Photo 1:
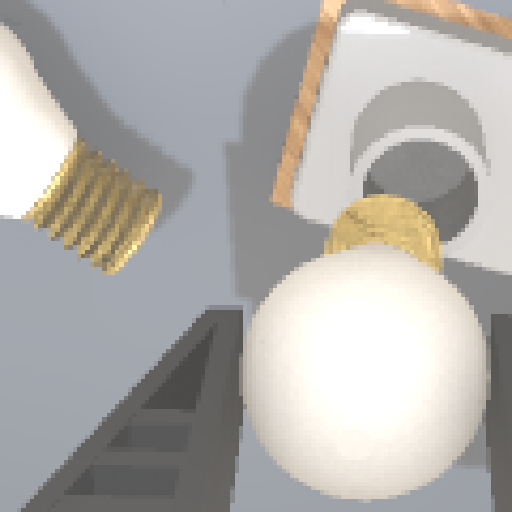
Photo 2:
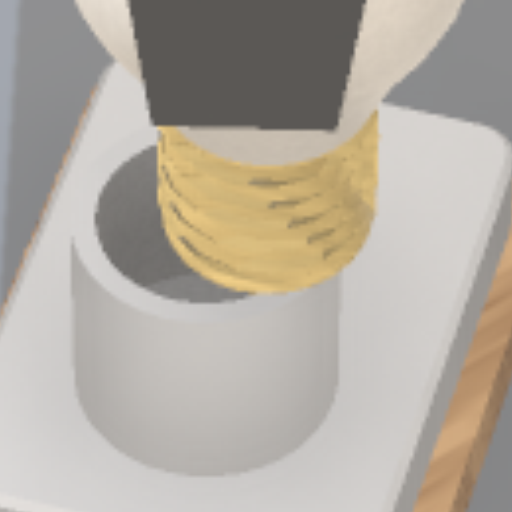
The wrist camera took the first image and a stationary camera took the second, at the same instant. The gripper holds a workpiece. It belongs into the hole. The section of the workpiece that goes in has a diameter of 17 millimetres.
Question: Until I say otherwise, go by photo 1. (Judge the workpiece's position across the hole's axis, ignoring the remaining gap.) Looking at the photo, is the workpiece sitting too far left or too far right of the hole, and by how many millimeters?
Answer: Too far left, 5.4 mm
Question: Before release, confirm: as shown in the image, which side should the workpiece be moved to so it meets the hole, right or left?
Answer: Right
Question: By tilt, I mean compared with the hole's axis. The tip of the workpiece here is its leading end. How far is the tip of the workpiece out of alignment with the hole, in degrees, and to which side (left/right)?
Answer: 4 degrees, right
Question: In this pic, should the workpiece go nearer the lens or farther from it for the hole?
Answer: Nearer
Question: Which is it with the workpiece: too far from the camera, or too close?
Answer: Too far from the camera, 4.6 mm.
